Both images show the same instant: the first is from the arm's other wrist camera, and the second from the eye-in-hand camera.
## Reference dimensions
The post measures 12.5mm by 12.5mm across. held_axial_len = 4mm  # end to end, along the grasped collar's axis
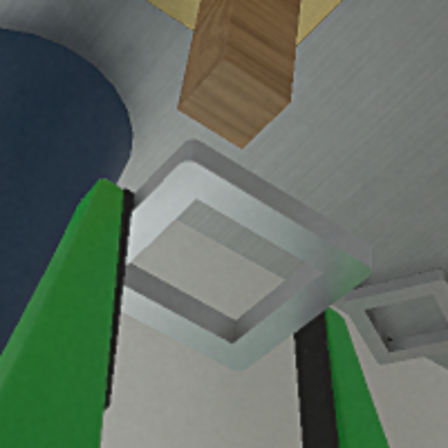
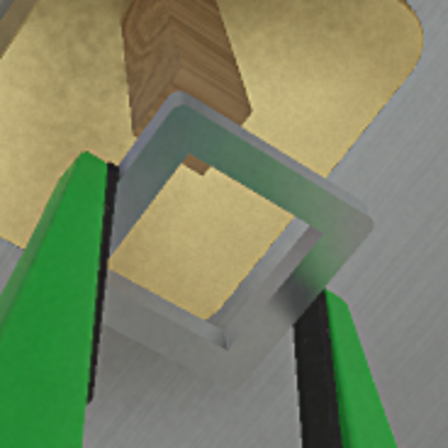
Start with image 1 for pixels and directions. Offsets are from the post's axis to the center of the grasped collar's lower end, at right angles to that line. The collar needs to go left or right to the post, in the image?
Left
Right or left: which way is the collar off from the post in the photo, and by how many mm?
Right, 1.2 mm
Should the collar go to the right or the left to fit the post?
It should go to the left.
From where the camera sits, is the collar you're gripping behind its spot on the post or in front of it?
In front
